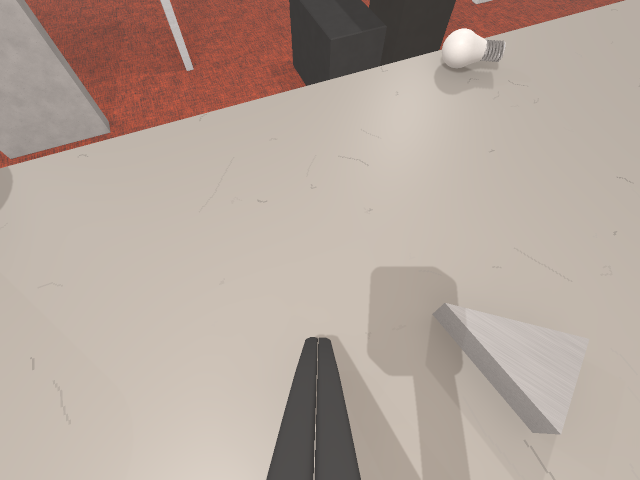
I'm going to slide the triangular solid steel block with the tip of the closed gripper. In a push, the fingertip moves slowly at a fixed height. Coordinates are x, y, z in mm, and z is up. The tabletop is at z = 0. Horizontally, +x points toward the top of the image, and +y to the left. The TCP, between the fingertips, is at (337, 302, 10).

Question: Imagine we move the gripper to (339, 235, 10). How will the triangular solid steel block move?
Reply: It slides, and turns clockwise by about 25° (seen from above).

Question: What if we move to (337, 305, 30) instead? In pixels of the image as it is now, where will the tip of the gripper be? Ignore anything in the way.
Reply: (307, 328)

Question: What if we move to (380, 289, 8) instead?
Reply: (347, 240)
